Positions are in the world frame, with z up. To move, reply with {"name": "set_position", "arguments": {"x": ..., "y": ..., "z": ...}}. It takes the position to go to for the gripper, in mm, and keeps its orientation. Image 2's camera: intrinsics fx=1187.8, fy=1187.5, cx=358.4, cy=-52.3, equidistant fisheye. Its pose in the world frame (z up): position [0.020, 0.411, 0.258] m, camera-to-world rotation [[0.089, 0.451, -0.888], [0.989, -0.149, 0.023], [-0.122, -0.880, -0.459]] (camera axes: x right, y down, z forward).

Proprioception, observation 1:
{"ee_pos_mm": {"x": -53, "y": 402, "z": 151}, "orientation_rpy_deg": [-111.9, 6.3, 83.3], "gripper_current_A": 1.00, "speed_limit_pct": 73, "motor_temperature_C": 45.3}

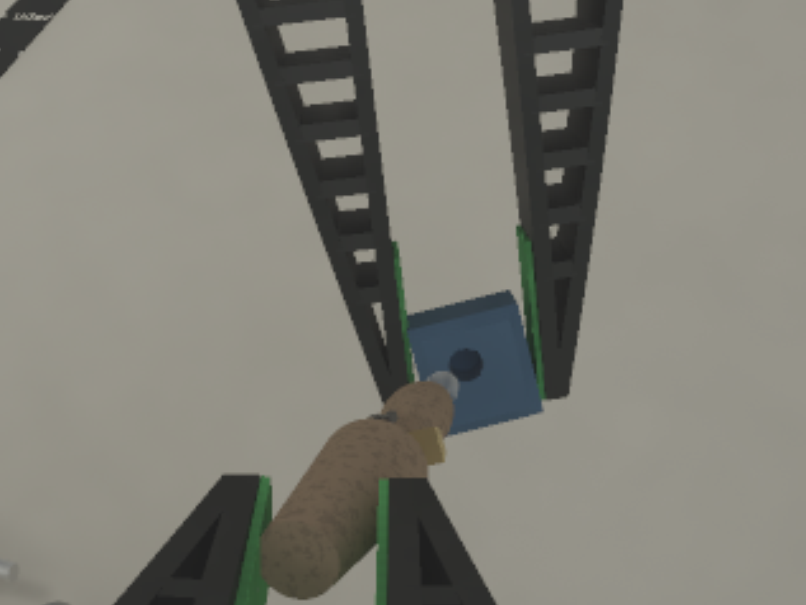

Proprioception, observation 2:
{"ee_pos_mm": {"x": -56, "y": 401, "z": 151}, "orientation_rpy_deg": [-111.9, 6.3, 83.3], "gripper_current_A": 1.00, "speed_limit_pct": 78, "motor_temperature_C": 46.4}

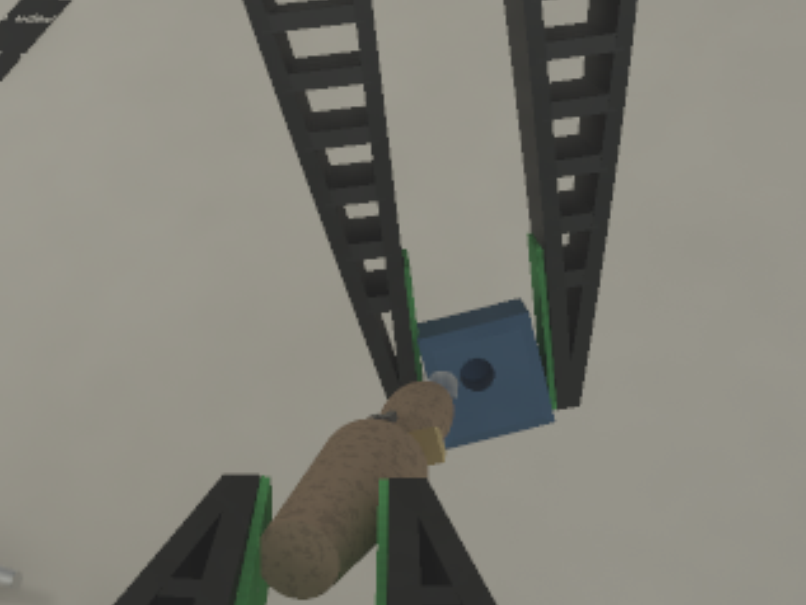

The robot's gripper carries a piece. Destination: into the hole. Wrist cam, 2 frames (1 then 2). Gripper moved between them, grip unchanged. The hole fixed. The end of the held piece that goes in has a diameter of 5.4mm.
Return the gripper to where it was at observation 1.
{"name": "set_position", "arguments": {"x": -53, "y": 402, "z": 151}}

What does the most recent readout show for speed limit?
78%

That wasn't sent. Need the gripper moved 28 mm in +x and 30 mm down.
{"name": "set_position", "arguments": {"x": -28, "y": 401, "z": 121}}
